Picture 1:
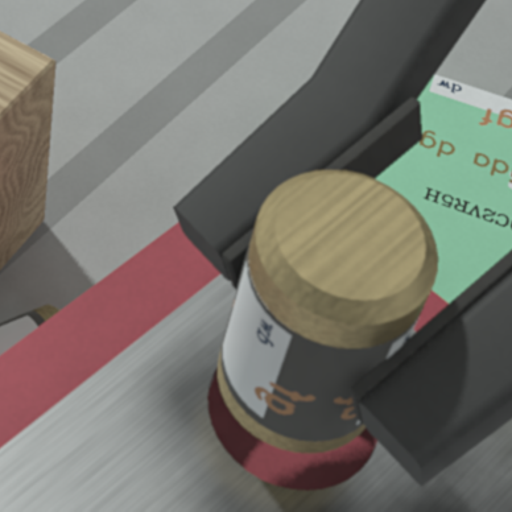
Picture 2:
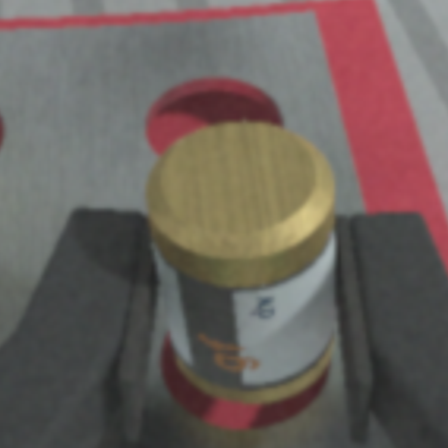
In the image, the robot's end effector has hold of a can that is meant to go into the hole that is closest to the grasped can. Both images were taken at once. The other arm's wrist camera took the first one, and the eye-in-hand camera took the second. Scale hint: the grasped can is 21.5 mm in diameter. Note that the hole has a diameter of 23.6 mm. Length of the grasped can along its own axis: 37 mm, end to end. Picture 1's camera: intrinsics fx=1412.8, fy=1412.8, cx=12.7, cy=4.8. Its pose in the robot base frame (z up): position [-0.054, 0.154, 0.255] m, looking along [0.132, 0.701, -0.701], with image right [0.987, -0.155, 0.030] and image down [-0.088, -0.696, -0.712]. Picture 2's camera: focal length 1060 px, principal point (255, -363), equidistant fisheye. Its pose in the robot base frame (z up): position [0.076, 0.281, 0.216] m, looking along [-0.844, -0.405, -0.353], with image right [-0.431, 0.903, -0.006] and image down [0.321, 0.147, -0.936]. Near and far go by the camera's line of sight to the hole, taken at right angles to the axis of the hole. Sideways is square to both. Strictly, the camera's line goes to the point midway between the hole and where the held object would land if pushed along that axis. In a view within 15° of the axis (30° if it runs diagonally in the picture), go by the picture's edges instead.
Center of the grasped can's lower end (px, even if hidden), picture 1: (294, 385)
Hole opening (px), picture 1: (293, 409)
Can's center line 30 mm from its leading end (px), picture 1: (338, 266)
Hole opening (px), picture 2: (245, 358)
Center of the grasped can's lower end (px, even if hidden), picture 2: (254, 345)
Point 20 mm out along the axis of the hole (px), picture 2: (243, 281)
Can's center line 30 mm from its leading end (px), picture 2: (241, 212)
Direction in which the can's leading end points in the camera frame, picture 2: [0.05, 0.94, 0.33]
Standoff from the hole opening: 0.43 cm
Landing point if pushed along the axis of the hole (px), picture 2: (254, 360)
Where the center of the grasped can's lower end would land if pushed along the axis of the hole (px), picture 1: (289, 401)

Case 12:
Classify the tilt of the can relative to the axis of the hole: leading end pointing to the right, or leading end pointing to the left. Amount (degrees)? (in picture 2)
Right, 2 degrees

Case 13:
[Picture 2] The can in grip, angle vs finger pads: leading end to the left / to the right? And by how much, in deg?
Right, 3 degrees

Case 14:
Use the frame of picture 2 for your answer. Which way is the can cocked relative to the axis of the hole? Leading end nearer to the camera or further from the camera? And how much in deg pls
Nearer, 2 degrees

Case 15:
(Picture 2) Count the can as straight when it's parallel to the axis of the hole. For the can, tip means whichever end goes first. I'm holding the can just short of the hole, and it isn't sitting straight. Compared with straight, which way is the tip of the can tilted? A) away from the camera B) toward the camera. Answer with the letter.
B

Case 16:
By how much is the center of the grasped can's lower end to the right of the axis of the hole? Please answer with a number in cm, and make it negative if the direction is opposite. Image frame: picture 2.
0.12

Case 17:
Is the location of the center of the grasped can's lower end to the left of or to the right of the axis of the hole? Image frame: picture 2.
Right

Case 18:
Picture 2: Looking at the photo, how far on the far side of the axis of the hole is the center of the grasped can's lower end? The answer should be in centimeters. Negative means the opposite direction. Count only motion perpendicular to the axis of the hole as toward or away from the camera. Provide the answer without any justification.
-0.04
